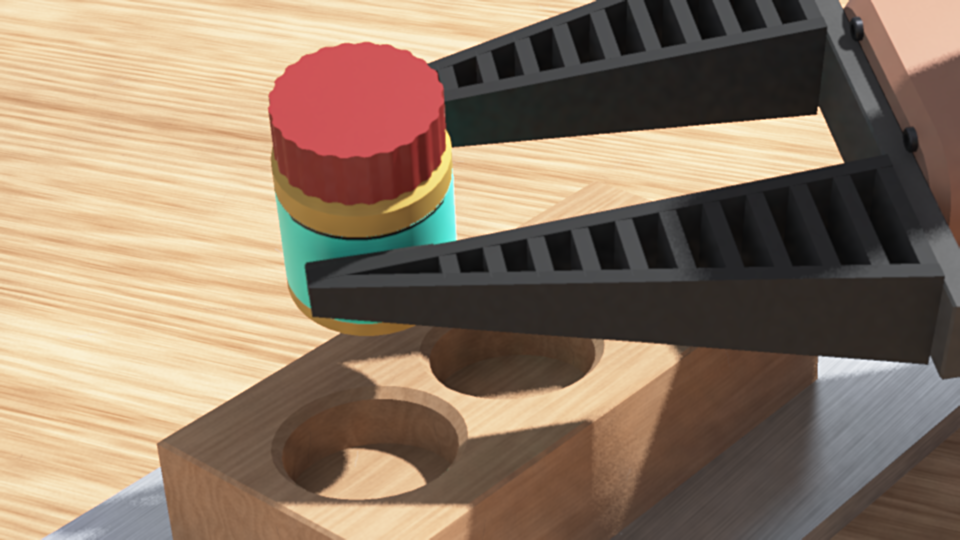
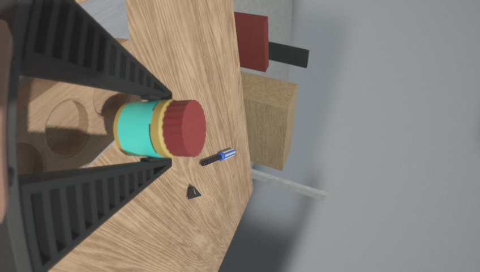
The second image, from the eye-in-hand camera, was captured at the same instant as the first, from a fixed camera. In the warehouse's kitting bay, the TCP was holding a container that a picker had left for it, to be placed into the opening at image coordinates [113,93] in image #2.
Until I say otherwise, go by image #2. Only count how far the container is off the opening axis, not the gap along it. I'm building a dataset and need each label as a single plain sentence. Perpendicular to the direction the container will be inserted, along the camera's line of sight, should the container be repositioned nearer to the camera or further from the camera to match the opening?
It should be repositioned further from the camera.
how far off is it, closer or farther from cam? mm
closer, 2.9 mm
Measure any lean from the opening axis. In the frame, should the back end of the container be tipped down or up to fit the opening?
down
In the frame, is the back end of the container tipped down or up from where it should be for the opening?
up
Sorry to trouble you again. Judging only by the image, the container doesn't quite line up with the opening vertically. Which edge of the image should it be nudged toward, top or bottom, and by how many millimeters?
Top, 19.8 mm
